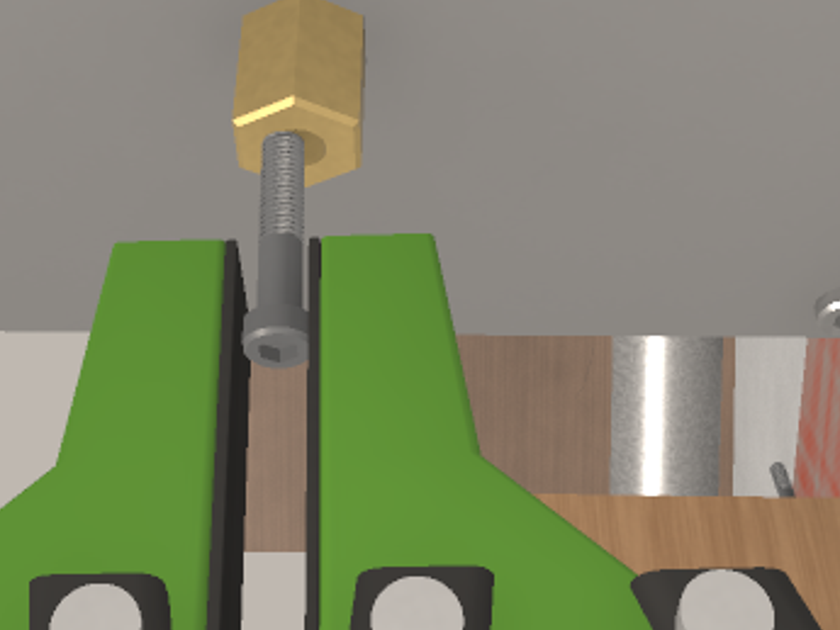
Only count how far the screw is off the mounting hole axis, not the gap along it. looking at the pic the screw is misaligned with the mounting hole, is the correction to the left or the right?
to the right

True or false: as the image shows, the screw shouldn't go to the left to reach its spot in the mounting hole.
True

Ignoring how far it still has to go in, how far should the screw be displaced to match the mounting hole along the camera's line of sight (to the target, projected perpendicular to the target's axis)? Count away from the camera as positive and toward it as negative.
+1.7 mm

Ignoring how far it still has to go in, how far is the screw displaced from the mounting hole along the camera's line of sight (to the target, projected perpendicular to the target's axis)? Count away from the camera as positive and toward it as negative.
-1.7 mm

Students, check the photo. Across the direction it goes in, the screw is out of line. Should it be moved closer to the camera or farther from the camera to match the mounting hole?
Farther

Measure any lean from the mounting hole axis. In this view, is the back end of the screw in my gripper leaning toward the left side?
No

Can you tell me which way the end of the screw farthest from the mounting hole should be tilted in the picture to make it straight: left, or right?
Left
